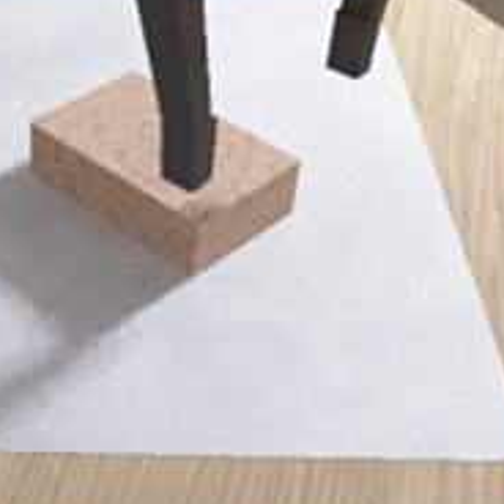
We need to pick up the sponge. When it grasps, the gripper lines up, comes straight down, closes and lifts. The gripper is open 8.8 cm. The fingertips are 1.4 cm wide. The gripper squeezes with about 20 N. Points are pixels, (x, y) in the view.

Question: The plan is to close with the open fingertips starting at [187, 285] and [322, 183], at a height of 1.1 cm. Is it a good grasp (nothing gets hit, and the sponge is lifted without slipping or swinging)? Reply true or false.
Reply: false
